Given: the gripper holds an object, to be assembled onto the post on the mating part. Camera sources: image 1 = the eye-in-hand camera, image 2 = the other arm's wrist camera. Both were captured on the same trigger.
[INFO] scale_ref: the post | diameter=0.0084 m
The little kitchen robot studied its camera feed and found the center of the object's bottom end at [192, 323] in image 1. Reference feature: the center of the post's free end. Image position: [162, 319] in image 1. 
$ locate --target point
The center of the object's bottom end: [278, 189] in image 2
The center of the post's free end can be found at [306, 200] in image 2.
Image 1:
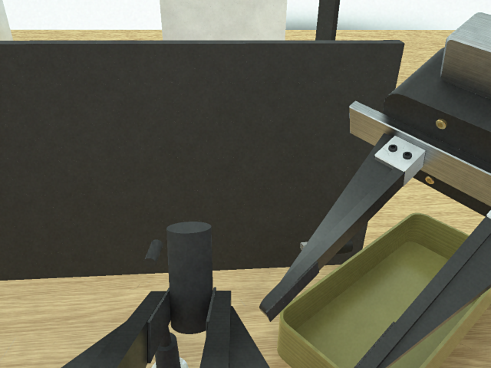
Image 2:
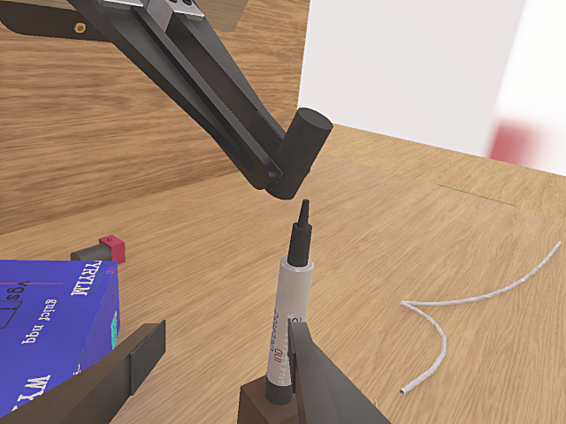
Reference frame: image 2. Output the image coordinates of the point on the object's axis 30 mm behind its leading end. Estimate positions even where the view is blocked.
[315, 118]
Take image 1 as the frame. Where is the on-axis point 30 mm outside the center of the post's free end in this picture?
[153, 246]
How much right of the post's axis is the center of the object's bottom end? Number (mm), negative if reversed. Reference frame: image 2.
-11
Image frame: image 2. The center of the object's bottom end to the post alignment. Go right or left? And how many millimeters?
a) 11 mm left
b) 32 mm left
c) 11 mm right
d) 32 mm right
c
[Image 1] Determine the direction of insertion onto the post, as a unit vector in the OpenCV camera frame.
[-0.02, 0.86, 0.52]
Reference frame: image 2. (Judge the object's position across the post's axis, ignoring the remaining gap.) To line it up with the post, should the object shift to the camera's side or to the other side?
the other side
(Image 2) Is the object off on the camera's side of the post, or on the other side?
the camera's side
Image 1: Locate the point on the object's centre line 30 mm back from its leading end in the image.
[189, 227]
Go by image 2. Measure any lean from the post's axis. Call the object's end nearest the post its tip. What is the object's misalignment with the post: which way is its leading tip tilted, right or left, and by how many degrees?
Left, 19 degrees
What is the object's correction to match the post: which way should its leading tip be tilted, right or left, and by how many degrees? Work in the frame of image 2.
Right, 19 degrees
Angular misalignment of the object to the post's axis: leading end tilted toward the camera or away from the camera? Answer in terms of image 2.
away
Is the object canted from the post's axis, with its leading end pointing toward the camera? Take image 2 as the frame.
no
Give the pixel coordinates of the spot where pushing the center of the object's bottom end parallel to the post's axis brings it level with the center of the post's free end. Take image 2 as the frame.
[276, 201]
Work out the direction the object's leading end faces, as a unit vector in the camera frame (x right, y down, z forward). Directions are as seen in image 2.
[-0.41, 0.73, 0.54]
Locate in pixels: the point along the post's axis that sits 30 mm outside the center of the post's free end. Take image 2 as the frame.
[317, 120]
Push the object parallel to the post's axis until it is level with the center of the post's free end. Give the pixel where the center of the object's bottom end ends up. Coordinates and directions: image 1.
[193, 334]
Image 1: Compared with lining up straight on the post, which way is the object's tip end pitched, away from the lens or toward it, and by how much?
Toward the lens, 22°
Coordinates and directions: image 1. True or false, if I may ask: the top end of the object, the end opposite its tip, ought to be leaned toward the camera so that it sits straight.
True
